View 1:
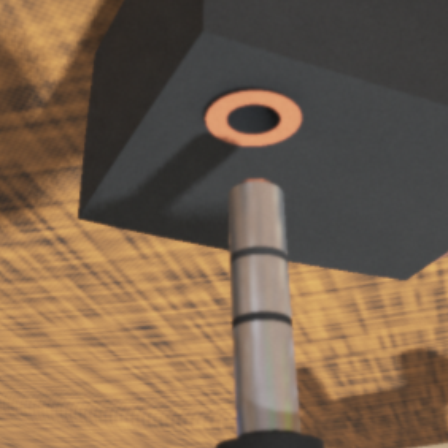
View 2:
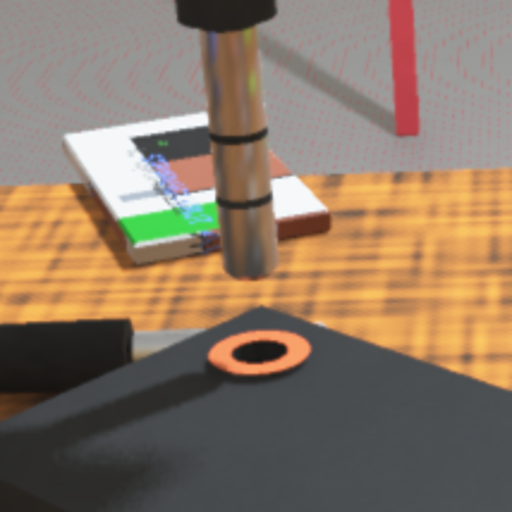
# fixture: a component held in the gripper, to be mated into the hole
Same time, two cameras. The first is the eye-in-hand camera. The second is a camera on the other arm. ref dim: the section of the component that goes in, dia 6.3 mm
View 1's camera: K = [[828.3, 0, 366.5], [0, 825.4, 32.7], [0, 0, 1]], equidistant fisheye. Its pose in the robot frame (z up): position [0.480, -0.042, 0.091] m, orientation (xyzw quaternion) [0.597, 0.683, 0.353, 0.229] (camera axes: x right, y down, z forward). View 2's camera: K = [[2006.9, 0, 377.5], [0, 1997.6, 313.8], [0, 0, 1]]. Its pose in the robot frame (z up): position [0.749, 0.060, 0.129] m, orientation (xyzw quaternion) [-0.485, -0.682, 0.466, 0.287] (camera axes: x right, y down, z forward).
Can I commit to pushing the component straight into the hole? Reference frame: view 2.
Yes. It's lined up and straight, so push it straight in.
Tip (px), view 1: x=255, y=188
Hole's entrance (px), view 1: x=253, y=119
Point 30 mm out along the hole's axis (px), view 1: x=264, y=355
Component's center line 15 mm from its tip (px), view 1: x=261, y=309
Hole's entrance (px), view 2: x=259, y=352
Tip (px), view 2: x=251, y=273
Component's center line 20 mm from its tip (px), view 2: x=235, y=105
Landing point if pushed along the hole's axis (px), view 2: x=259, y=351
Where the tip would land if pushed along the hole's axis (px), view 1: x=252, y=119
